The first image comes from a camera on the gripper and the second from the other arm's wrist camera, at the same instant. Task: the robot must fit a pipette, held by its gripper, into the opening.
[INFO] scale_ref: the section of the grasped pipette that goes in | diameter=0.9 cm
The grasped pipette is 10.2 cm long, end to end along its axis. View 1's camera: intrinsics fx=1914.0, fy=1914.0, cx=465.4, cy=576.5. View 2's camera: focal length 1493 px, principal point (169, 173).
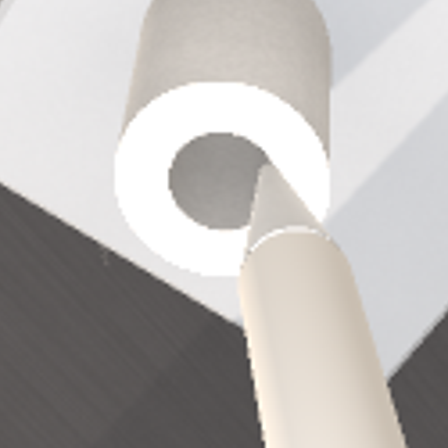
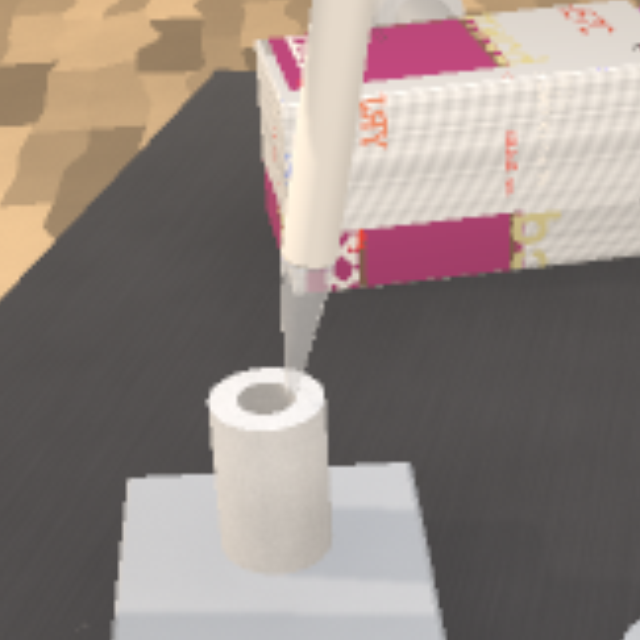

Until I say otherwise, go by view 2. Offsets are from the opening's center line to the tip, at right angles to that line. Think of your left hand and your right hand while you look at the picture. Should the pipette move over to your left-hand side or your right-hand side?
It should move over to the left-hand side.
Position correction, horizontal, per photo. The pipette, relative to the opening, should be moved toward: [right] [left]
Left
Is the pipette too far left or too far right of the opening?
right
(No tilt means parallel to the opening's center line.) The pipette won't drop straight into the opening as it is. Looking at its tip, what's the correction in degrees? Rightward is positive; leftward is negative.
+10°
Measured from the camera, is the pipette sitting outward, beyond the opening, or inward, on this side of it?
Inward
